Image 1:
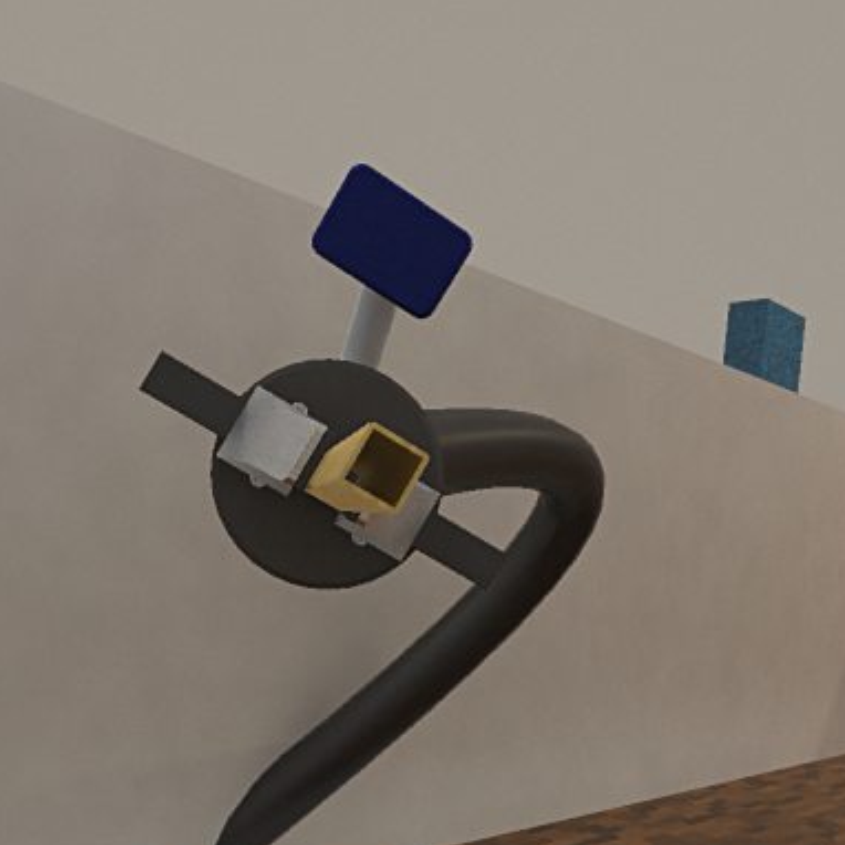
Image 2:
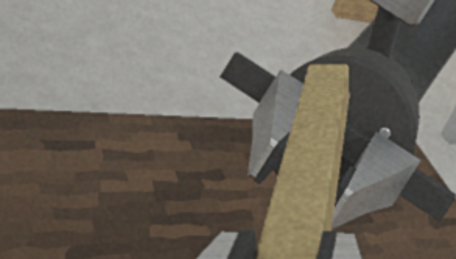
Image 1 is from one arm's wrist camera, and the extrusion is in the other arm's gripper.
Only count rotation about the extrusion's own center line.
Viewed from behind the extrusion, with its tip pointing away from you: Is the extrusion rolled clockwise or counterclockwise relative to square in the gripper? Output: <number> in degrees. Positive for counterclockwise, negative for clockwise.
0

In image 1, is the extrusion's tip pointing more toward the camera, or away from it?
toward
